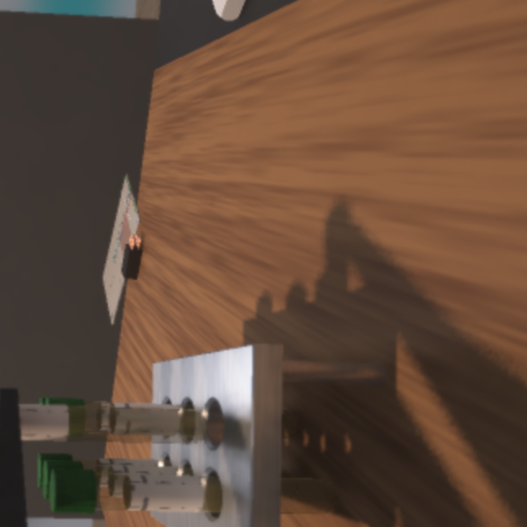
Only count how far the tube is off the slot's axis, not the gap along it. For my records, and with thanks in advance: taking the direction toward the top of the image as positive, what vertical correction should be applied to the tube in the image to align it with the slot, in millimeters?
+1 mm
